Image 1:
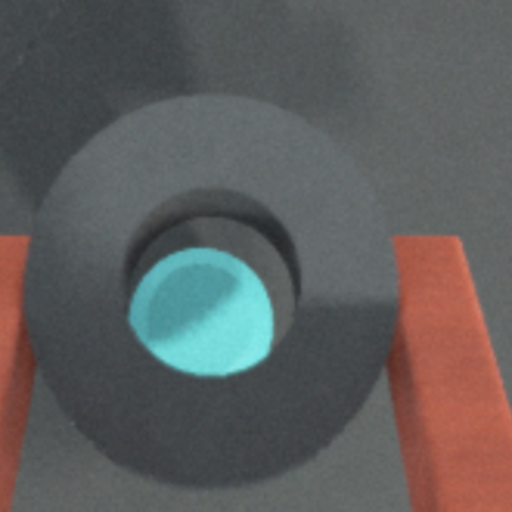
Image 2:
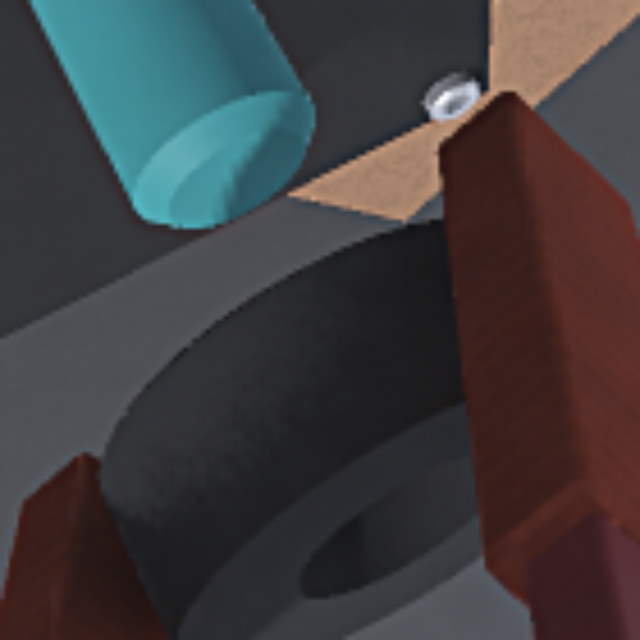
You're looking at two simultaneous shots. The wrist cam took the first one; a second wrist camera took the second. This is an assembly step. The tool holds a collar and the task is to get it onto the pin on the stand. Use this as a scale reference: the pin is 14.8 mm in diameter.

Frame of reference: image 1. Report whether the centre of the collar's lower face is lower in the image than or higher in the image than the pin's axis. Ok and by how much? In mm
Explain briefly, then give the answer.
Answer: Leading end at (210, 301), pin at (200, 319)
Gap along the axis ≈ 15.0 mm
Pushed straight on, it lands at (210, 327)
Its miss has a component of 8.1 px down in the image
Scale that way ≈ 10.33 px/mm
Offset = 8.1 / 10.33 = 0.8 mm
Answer: Lower, 0.8 mm

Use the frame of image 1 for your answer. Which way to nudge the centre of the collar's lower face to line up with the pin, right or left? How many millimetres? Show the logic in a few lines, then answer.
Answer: Leading end at (210, 301), pin at (200, 319)
Gap along the axis ≈ 15.0 mm
Pushed straight on, it lands at (210, 327)
Its miss has a component of 10.6 px right
Scale that way ≈ 9.81 px/mm
Offset = 10.6 / 9.81 = 1.1 mm
Answer: Left, 1.1 mm
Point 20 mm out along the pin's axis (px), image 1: (199, 283)
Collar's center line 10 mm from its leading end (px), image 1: (210, 282)
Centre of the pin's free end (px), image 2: (237, 179)
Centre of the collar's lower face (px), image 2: (318, 367)
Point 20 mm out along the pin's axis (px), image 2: (371, 423)
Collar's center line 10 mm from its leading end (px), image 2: (390, 500)
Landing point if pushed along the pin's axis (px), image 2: (221, 187)
